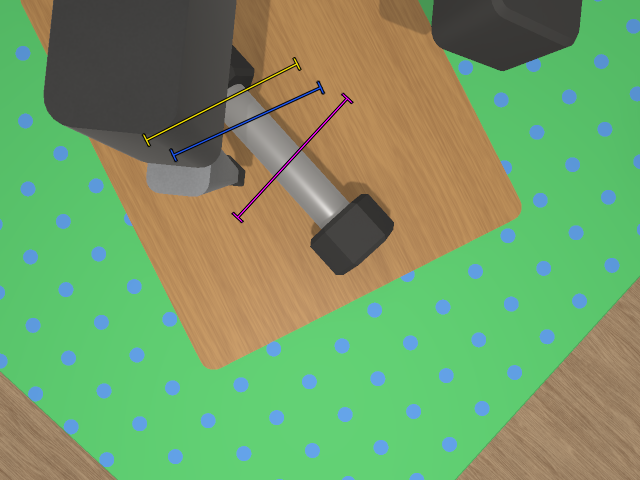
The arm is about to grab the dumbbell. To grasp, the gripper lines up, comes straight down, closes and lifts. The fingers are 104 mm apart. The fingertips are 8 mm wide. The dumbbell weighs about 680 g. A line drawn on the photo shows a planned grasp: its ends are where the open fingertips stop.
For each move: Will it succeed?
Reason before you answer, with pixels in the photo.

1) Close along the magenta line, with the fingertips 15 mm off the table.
Open fingertips: (237, 217) and (347, 98)
Way in: clear.
The fingers overlap it by 18 mm from their tips.
Width at the pads: 24 mm
Once gripped, the pads press on it head-on.
Weight: about 680 g
Center of mass: (282, 157), 4 mm horizontally from the middle of where it's gripped
The pads can hold that.
Answer: Yes
